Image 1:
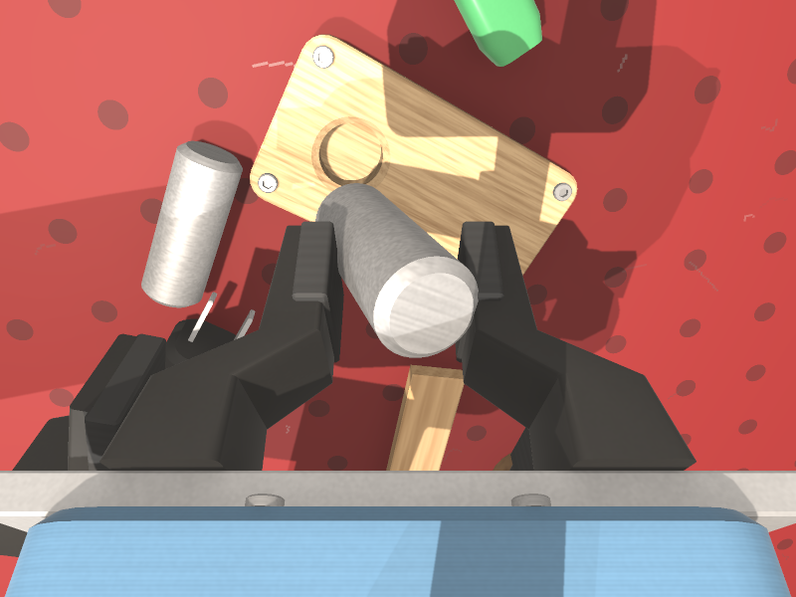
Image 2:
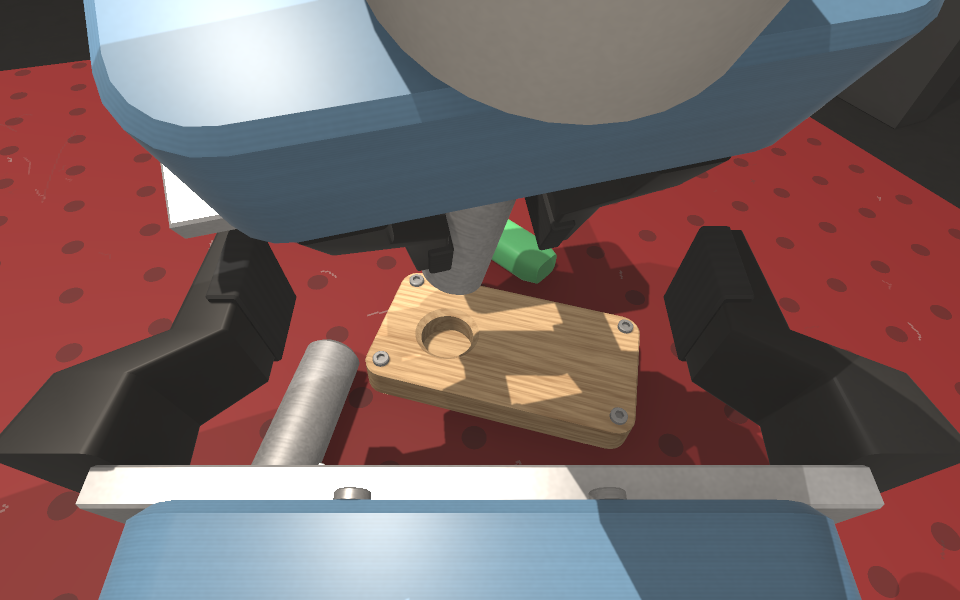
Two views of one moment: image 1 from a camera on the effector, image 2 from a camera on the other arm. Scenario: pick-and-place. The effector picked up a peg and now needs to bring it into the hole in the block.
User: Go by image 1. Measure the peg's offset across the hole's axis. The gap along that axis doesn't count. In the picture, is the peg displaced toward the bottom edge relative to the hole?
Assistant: Yes
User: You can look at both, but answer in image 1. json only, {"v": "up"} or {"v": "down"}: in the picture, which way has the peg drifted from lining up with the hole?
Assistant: {"v": "down"}
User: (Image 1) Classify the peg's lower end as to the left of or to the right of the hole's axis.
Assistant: left
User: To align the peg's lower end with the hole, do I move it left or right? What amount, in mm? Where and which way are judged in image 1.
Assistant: right, 0.6 mm
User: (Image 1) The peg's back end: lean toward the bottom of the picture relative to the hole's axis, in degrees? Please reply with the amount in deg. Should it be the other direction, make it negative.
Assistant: 0
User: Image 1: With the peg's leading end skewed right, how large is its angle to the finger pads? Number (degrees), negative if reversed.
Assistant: -19
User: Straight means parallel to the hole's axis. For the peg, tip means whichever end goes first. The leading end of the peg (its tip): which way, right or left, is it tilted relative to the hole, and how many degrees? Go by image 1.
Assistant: Left, 14°
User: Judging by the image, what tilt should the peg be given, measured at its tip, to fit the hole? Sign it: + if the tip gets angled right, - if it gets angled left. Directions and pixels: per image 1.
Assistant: 14°
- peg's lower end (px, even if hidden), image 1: [352, 219]
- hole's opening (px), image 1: [351, 157]
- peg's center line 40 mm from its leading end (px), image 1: [414, 293]
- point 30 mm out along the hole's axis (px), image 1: [353, 186]
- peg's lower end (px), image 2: [450, 276]
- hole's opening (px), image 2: [447, 332]
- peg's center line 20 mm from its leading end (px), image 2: [469, 223]
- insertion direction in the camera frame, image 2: [-0.05, 0.66, 0.75]
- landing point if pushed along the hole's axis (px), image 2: [449, 347]
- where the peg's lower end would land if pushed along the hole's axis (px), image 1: [350, 180]
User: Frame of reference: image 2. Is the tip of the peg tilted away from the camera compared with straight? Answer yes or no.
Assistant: no
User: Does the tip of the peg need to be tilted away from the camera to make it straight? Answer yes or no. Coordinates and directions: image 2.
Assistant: yes
